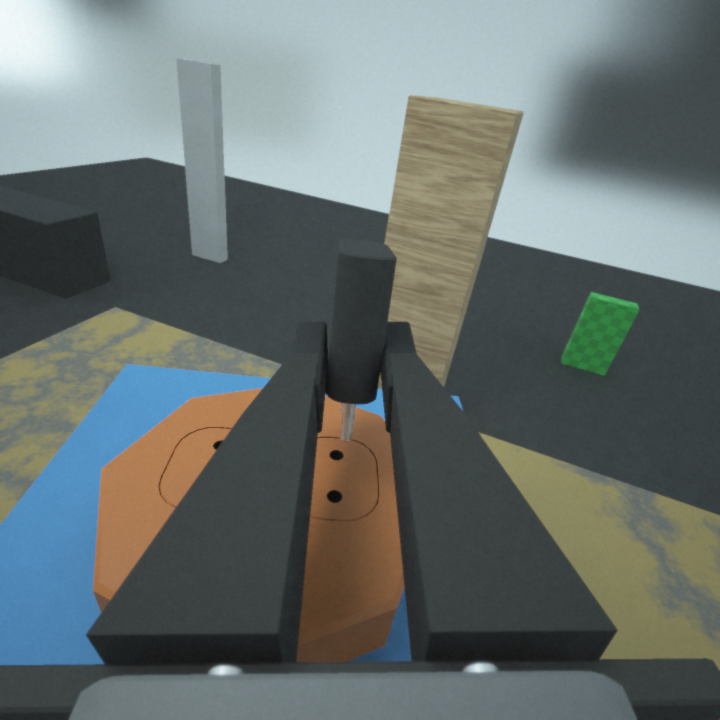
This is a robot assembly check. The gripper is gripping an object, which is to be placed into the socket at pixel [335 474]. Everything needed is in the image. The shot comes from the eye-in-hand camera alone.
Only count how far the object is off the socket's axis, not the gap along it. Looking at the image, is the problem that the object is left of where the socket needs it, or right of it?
It's right of it.
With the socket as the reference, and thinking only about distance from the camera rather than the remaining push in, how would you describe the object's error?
Further from the camera than the target
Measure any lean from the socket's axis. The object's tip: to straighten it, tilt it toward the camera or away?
Away, by 11°.
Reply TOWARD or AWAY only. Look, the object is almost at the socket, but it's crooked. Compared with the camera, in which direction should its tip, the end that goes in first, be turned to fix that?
AWAY
